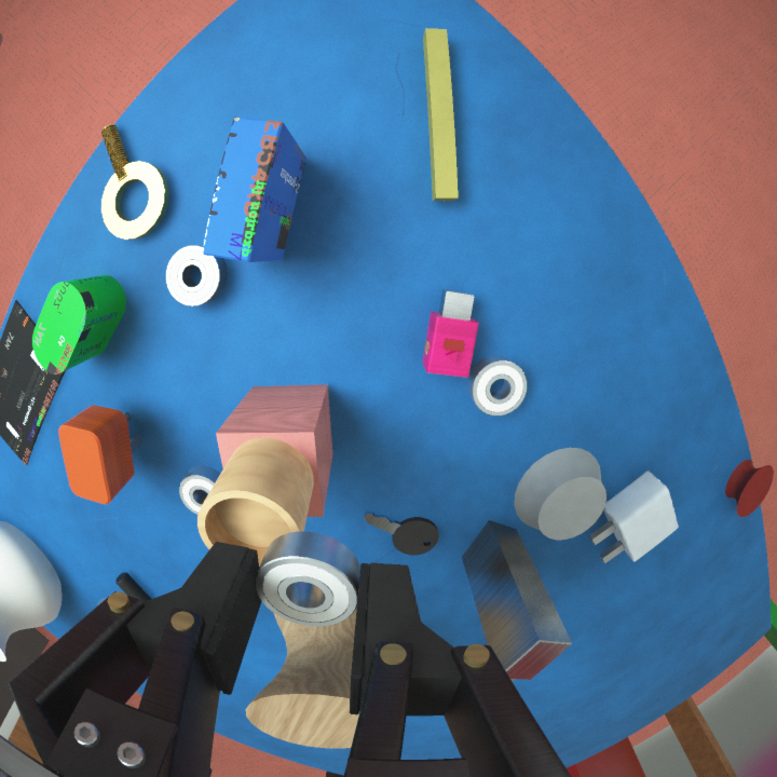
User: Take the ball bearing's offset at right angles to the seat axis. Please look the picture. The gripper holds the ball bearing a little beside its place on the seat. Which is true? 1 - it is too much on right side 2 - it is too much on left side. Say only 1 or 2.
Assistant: 1
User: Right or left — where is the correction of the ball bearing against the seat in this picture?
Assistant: Left
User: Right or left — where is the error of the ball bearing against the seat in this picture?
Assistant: Right
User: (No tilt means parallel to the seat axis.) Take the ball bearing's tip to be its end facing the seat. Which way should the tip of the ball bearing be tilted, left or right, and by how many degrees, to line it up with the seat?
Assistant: Left, 3 degrees
